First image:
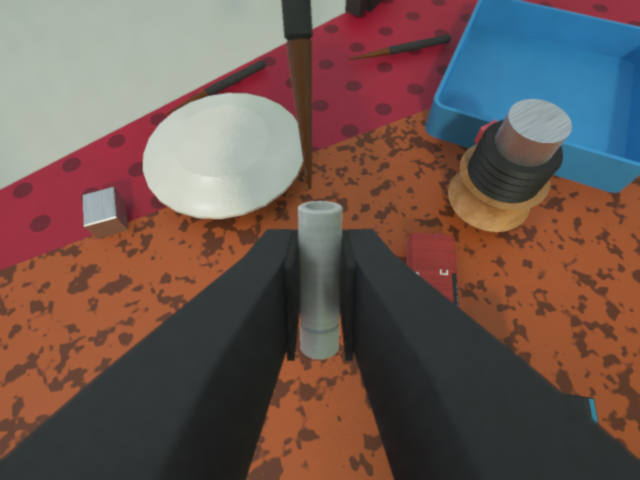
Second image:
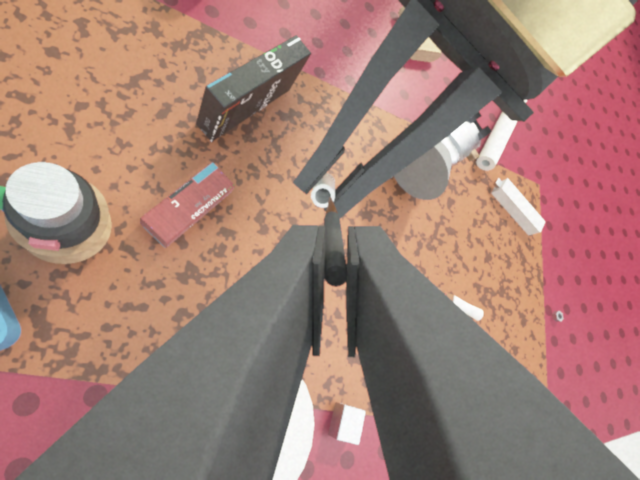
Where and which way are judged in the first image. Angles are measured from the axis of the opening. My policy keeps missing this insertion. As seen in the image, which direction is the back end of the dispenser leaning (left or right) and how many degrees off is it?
Left, 4 degrees
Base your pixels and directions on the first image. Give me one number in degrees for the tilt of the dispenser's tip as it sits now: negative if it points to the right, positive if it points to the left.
-4°
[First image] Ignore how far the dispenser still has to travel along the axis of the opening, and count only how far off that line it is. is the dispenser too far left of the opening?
yes
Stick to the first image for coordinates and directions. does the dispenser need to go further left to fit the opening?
no
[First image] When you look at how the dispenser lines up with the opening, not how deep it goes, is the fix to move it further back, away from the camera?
Yes
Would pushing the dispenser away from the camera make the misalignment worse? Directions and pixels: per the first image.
No
